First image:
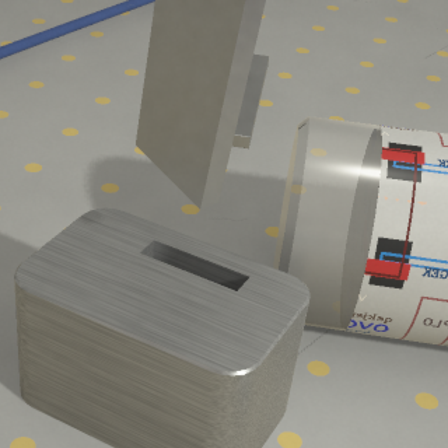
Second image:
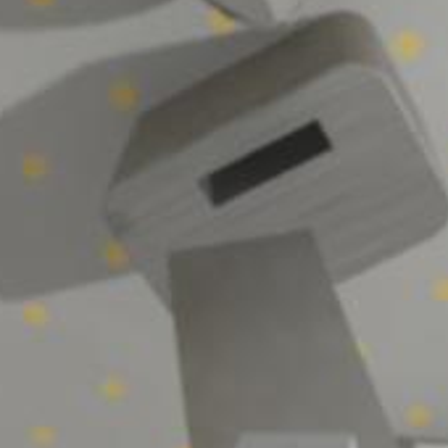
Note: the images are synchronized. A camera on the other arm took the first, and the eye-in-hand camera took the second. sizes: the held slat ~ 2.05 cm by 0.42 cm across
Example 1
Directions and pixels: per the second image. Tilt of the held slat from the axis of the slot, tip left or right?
left

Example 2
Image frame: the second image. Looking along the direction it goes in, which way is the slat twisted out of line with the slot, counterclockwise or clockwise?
It's twisted 23° clockwise out of line.

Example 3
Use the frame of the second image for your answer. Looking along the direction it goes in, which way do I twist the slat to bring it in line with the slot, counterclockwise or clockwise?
Twist it 23° counterclockwise.

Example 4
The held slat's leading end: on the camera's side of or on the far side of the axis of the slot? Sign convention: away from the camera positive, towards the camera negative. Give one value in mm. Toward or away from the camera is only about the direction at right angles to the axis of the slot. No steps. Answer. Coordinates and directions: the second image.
4.5

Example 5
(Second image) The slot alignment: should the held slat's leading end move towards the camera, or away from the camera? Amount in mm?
4.5 mm towards
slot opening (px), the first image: (194, 264)
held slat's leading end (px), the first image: (175, 173)
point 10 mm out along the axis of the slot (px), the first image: (198, 222)
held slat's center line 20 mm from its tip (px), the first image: (192, 80)
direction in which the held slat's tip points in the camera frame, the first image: [-0.13, 0.65, 0.75]
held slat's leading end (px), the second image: (240, 252)
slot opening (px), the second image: (264, 164)
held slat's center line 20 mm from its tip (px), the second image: (261, 335)
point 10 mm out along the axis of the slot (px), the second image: (262, 192)
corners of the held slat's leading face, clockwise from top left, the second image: (166, 251), (310, 227), (313, 252), (171, 276)
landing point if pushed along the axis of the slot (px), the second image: (246, 189)
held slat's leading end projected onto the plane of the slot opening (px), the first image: (168, 262)
